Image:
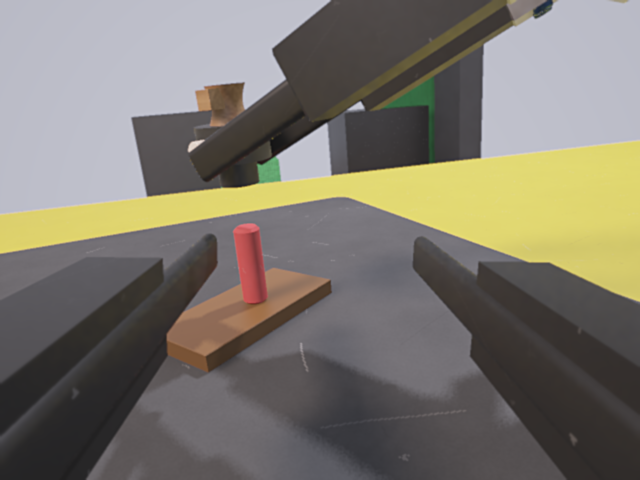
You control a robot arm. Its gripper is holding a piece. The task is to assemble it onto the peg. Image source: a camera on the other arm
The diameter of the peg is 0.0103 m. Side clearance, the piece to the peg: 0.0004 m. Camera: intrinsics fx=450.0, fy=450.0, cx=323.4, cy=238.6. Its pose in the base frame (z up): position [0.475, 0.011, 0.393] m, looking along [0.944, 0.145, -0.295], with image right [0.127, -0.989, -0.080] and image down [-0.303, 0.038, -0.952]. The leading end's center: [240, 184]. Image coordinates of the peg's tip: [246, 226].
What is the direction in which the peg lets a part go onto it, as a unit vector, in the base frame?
[0.00, 0.00, -1.00]
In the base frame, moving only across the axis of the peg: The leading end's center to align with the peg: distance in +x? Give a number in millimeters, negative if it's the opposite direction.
5
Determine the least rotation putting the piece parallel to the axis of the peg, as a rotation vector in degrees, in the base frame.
[1, 2, 0]
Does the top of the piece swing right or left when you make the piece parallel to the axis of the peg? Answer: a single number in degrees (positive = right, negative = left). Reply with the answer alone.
1
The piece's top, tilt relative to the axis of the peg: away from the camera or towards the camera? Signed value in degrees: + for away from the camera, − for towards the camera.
-2
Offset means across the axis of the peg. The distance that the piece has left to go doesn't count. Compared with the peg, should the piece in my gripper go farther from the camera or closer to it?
It should go farther from the camera.
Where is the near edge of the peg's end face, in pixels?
[246, 229]
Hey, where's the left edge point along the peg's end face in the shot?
[236, 227]
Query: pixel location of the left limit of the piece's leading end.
[220, 186]
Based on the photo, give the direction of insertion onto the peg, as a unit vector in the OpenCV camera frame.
[0.08, 0.95, 0.30]
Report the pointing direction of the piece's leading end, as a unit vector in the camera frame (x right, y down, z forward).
[0.10, 0.94, 0.32]
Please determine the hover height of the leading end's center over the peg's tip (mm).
18 mm
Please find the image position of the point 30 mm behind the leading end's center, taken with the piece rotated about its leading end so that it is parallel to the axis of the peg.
[229, 102]
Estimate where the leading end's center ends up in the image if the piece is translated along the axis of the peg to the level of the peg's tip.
[246, 229]
